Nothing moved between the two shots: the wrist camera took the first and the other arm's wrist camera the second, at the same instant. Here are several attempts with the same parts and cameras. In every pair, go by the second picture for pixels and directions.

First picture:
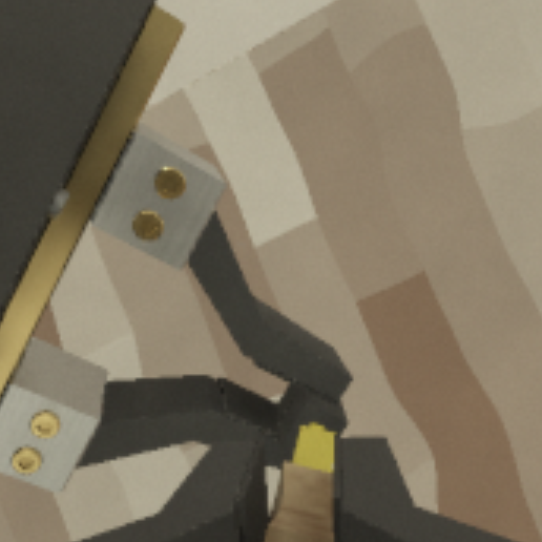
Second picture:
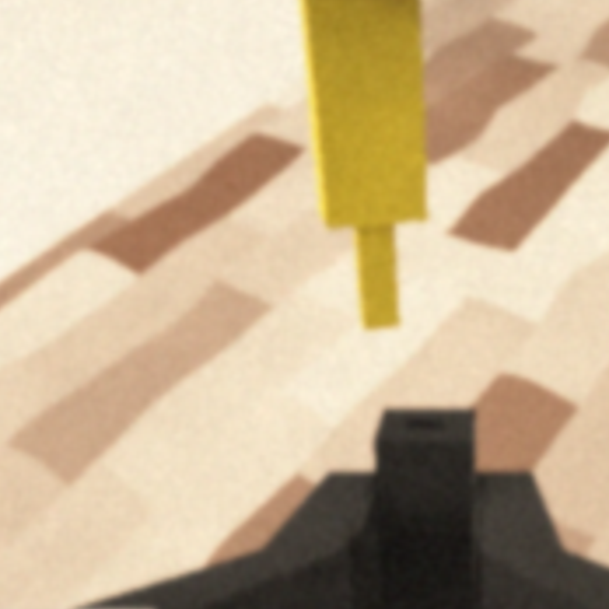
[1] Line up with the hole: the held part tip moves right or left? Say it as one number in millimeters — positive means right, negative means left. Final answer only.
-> 4

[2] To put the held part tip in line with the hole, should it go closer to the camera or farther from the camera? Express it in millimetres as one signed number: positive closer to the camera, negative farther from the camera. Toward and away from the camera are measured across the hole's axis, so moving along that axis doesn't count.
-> -3
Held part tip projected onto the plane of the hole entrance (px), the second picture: (386, 436)

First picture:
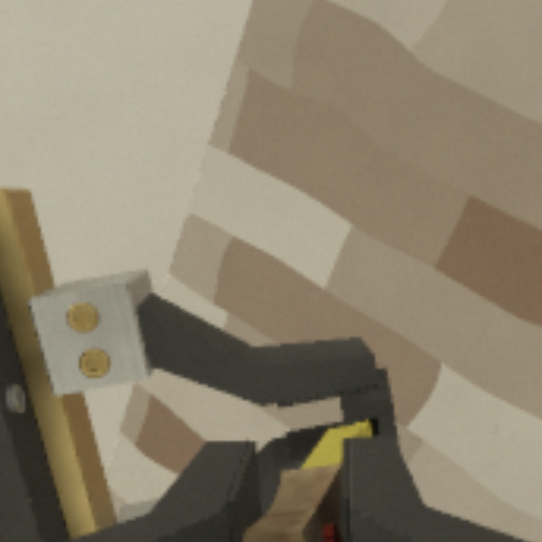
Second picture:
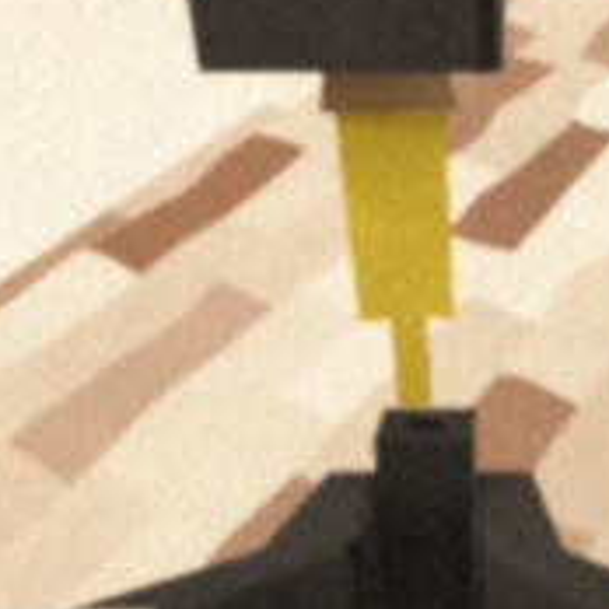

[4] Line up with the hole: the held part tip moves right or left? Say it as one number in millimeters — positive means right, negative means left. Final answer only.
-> 1

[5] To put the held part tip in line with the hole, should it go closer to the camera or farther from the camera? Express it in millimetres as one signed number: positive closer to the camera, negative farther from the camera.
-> -1
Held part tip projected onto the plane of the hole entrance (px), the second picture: (416, 426)

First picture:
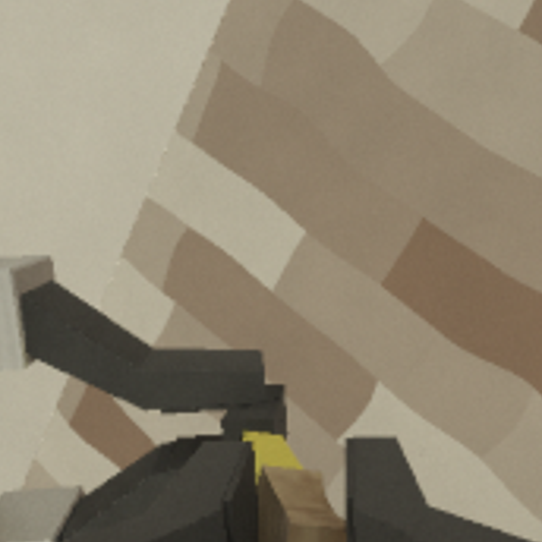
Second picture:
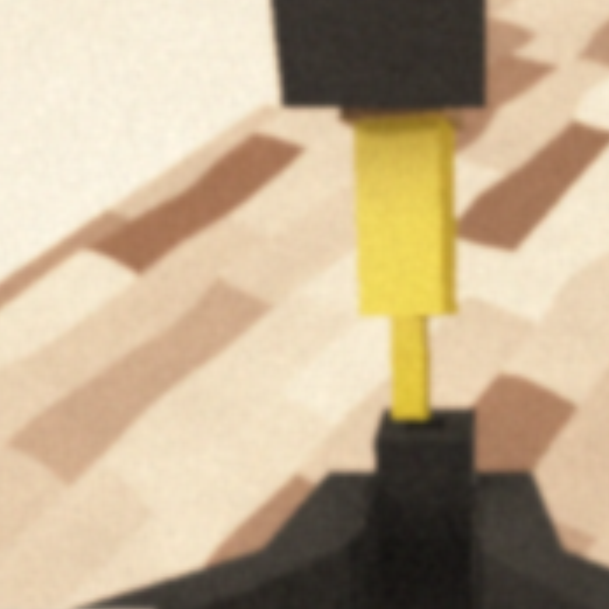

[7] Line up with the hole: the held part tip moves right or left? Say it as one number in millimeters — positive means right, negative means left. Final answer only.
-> 2

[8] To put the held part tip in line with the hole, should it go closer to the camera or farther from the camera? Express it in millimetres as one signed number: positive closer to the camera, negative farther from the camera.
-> 0
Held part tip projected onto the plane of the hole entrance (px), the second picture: (412, 422)

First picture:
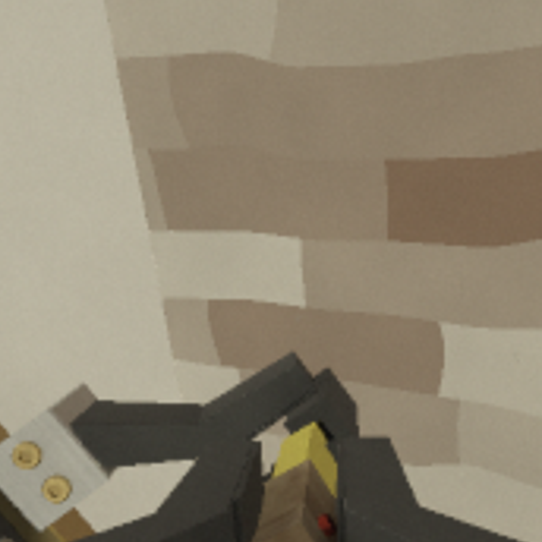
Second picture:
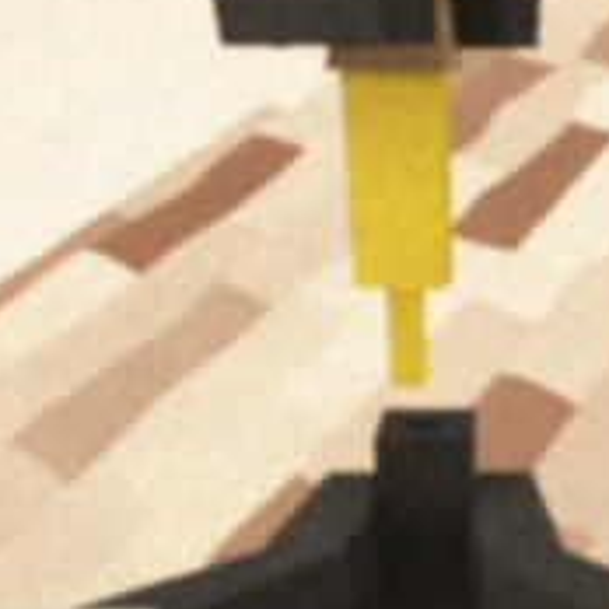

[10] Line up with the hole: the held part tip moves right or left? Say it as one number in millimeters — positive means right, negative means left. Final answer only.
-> 2

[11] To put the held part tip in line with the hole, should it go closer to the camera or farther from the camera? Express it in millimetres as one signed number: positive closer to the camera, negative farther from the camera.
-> 0
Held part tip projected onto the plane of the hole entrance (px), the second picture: (410, 422)

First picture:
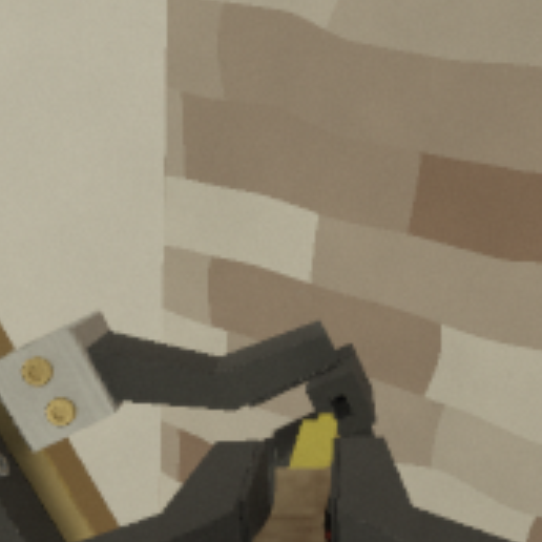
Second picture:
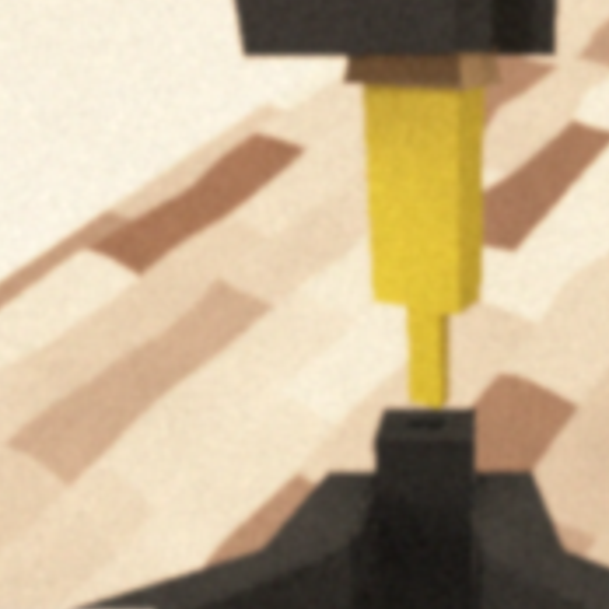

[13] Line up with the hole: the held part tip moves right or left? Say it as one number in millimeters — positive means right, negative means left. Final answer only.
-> 0

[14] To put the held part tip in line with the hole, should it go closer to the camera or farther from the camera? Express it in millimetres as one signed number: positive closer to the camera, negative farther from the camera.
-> -3
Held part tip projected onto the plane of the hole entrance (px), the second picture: (430, 434)
